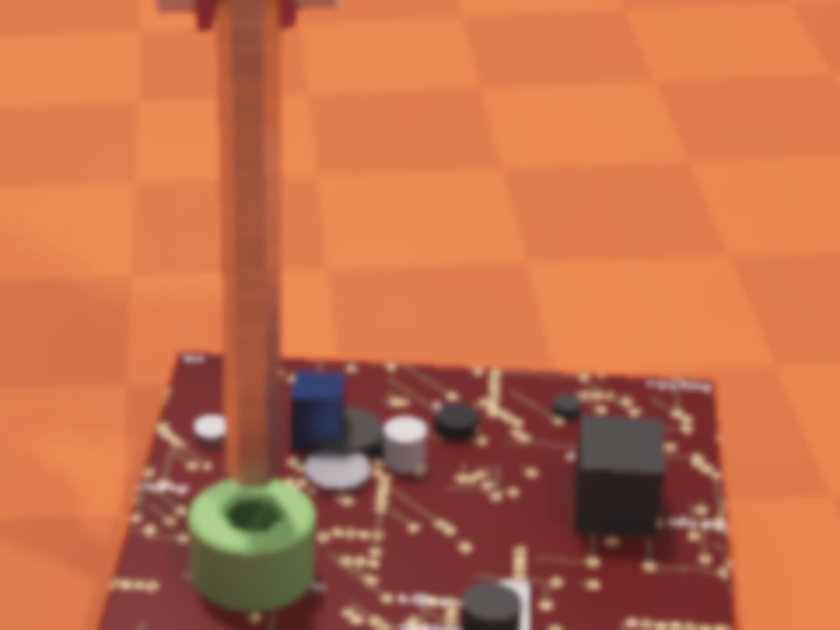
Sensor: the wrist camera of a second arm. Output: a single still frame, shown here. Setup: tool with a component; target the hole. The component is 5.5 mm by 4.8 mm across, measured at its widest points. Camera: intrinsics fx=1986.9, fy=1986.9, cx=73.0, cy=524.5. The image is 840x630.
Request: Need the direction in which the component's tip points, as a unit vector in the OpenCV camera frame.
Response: [0.07, 0.79, 0.61]

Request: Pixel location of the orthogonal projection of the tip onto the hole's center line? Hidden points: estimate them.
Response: (251, 488)

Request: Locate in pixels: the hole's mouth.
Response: (251, 512)

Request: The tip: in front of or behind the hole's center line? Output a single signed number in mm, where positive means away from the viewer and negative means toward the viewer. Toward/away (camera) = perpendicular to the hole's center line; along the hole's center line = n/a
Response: 2

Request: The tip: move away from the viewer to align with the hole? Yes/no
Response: No
